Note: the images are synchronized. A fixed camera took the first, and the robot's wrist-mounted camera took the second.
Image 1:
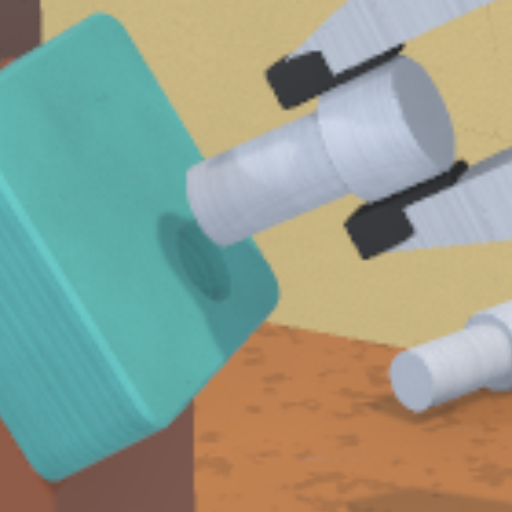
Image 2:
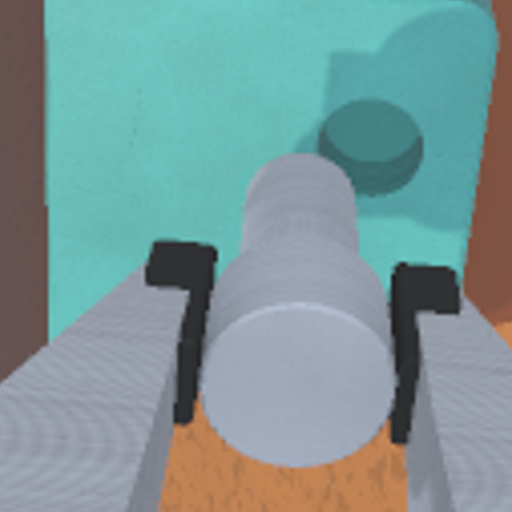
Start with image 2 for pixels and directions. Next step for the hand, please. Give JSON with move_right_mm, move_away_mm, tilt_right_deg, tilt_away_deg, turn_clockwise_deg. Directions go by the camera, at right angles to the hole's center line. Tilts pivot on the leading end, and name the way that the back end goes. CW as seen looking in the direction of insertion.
{"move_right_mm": 10.2, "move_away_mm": -6.2, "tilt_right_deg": -4, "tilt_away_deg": 0, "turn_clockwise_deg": 0}
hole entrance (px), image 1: [203, 262]
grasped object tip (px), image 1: [211, 205]
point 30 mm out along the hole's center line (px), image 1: [320, 200]
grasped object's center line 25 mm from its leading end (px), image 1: [314, 160]
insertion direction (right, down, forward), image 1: [-0.81, 0.41, 0.43]
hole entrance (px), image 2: [370, 148]
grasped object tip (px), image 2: [300, 203]
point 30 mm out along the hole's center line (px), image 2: [364, 232]
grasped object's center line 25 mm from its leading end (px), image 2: [299, 282]
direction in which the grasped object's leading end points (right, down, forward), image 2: [-0.04, -0.42, 0.91]
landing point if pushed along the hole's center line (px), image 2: [305, 173]
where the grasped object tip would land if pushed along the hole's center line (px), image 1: [167, 228]
